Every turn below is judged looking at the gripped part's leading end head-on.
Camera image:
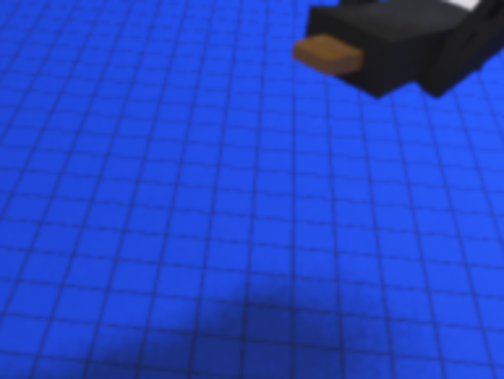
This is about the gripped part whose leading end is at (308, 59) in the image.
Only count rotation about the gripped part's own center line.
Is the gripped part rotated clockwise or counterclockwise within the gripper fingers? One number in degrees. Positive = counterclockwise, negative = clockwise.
15
